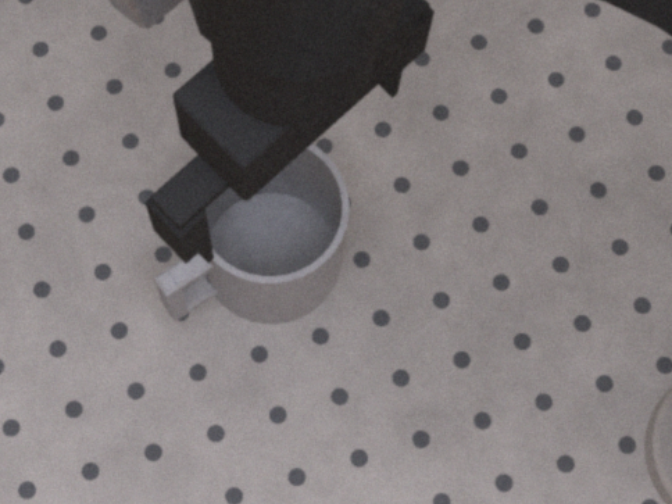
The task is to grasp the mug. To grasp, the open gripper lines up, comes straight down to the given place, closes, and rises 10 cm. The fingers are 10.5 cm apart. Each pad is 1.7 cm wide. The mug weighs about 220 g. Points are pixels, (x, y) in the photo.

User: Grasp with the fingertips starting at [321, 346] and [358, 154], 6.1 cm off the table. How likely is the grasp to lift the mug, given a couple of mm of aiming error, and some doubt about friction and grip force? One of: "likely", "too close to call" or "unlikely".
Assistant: unlikely
